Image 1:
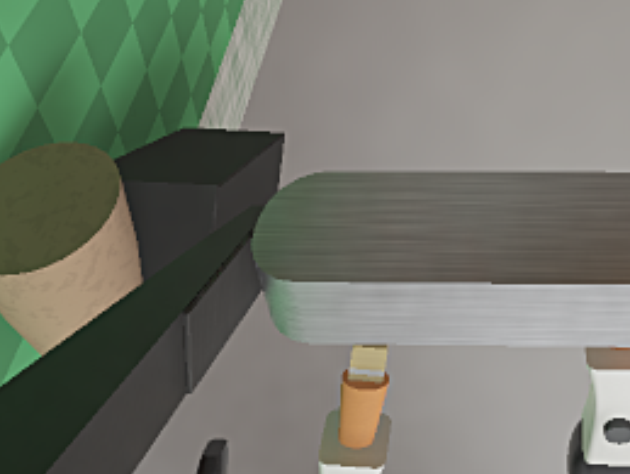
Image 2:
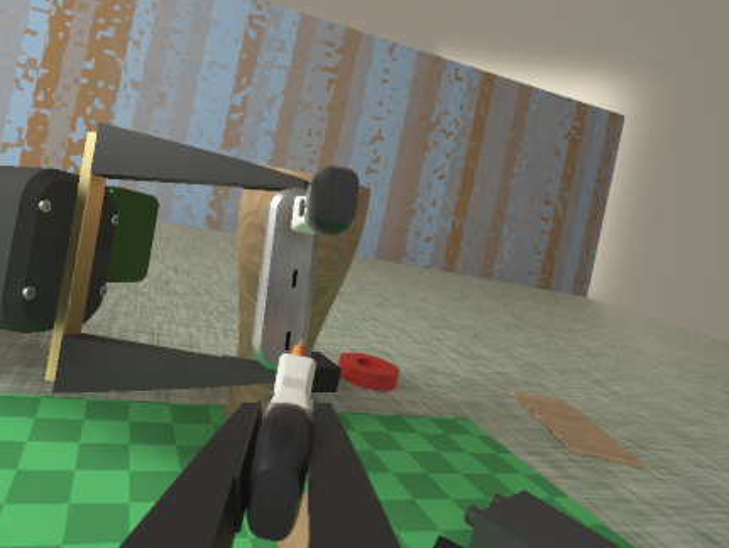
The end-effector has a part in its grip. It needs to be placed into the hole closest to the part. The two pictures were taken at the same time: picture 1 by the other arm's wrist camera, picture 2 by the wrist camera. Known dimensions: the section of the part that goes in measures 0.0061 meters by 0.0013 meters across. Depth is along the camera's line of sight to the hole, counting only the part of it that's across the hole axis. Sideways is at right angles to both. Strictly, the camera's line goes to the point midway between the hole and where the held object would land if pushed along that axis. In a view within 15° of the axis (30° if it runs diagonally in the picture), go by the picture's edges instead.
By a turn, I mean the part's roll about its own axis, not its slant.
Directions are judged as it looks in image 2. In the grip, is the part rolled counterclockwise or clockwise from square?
clockwise
